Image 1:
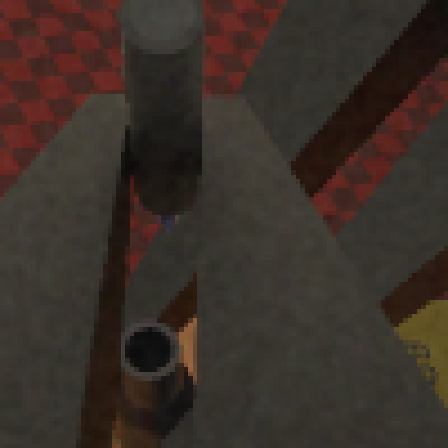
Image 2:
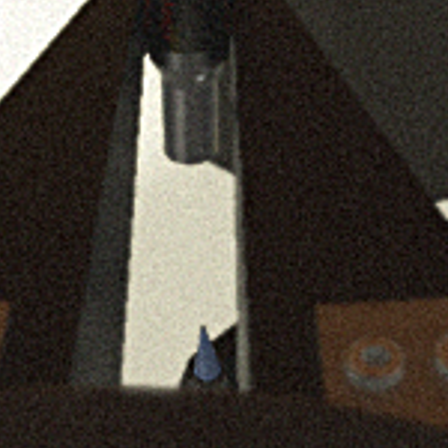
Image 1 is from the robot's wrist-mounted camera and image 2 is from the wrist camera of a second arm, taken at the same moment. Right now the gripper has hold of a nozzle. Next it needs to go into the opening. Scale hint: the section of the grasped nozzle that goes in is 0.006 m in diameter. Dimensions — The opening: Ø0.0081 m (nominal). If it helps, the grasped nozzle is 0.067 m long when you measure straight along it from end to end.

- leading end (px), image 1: [169, 228]
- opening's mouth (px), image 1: [148, 349]
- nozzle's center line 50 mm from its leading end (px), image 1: [164, 82]
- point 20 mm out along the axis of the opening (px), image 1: [145, 309]
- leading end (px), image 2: [203, 327]
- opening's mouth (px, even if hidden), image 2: [190, 148]
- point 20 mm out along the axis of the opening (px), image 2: [192, 223]
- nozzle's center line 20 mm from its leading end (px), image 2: [208, 379]
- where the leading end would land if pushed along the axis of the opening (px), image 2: [200, 161]
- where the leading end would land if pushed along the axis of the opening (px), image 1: [173, 339]
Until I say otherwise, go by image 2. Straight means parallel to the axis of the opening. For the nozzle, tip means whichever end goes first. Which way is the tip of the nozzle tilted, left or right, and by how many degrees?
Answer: Left, 3.0 degrees
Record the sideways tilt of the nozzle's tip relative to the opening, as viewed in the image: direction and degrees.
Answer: Left, 3.0°
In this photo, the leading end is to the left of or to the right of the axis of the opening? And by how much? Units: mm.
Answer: right, 1.8 mm
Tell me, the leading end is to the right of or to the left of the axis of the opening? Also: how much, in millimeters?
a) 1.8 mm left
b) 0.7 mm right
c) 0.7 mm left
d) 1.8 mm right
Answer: d
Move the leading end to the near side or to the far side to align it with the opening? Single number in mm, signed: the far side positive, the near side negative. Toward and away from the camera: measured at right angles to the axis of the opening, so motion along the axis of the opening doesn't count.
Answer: 4.2
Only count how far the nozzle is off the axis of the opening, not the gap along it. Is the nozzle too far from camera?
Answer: No
